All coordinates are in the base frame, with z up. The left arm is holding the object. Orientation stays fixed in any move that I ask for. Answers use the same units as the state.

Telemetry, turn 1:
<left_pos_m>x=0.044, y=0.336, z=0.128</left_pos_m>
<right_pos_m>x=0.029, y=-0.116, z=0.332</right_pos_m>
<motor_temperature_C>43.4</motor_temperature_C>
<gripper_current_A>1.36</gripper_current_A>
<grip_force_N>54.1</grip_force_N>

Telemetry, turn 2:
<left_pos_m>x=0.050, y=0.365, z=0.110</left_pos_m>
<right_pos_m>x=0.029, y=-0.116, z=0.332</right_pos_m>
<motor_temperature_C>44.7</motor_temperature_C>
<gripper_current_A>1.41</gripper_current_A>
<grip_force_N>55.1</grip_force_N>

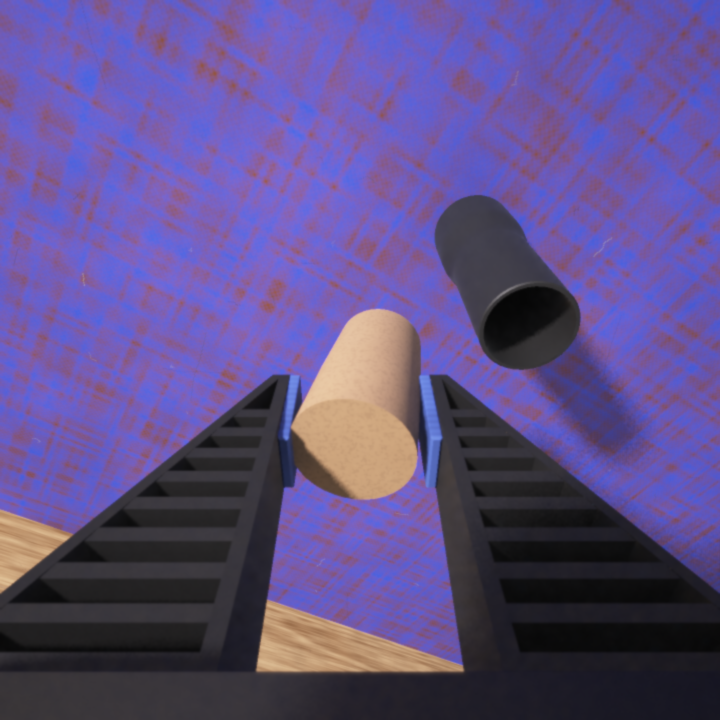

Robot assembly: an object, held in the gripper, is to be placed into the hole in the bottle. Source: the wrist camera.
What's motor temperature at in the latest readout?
44.7 C
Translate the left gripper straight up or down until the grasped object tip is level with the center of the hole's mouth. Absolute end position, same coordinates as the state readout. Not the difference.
x=0.050, y=0.365, z=0.106
